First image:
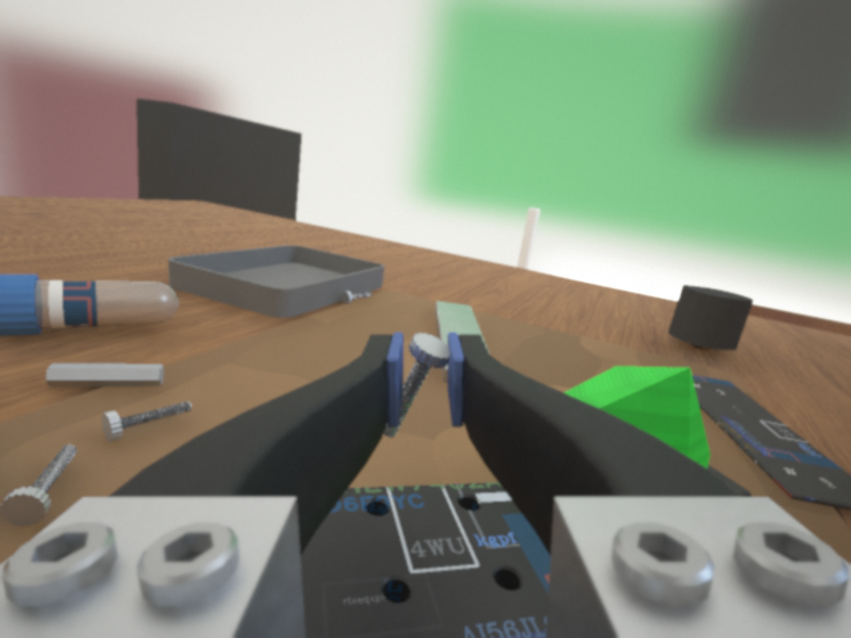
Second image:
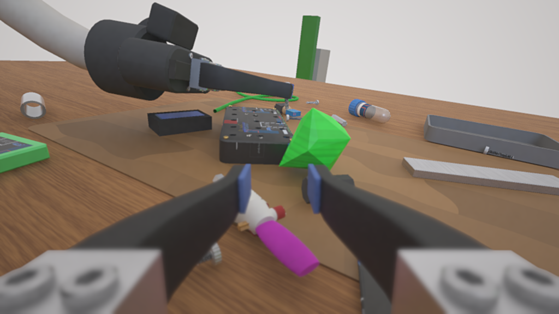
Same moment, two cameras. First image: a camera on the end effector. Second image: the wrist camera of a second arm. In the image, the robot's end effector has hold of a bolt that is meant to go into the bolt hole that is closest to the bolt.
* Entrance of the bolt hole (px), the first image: [377, 506]
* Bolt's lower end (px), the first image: [388, 432]
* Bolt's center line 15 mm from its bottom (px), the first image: [412, 384]
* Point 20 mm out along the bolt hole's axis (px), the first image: [387, 432]
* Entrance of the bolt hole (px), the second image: [278, 122]
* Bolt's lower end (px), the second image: [287, 108]
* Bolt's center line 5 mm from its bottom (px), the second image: [286, 103]
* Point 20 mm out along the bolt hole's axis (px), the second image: [280, 103]
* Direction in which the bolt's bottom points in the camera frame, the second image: [0.07, 0.78, 0.62]
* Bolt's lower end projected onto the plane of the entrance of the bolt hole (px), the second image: [285, 123]
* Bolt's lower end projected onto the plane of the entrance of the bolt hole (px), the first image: [380, 487]
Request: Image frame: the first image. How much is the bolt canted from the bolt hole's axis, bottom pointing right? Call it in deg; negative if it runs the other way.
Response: -15.9
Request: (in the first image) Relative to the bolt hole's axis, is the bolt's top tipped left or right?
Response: Right
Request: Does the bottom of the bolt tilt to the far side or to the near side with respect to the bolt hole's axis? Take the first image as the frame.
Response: Far side
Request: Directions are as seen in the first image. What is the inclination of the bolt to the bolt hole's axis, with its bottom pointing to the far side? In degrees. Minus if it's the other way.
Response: 7.9
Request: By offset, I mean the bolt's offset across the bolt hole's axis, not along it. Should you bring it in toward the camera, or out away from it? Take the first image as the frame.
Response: In toward the camera
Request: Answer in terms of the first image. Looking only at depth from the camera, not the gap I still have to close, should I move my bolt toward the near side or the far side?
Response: Toward the near side.
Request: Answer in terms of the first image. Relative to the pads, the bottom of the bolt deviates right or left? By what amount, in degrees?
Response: 24.3° left
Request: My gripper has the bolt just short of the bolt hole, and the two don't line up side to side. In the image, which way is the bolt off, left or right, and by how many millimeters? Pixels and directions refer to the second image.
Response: Right, 7.3 mm
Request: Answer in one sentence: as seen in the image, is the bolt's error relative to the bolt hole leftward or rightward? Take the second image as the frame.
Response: Its error is rightward.
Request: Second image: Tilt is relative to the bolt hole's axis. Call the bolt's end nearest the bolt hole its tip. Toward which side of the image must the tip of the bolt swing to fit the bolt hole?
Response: Left
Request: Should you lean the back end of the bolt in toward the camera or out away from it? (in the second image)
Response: away
